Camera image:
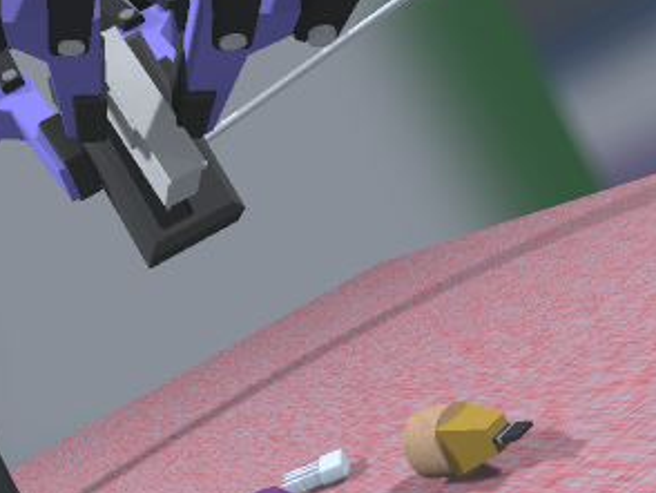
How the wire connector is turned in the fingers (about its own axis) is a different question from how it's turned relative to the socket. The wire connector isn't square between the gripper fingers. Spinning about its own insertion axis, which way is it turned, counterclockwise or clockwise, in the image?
counterclockwise
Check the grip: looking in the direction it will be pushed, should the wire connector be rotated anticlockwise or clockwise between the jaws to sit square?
It should be rotated clockwise between the jaws.
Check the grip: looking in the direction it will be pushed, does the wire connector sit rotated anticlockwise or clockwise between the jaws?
It sits rotated anticlockwise between the jaws.
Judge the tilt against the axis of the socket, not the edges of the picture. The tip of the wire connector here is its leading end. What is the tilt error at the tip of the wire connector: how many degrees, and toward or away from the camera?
12° toward the camera
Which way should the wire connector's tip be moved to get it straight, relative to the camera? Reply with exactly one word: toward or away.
away
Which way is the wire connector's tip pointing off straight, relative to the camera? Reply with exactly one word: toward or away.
toward
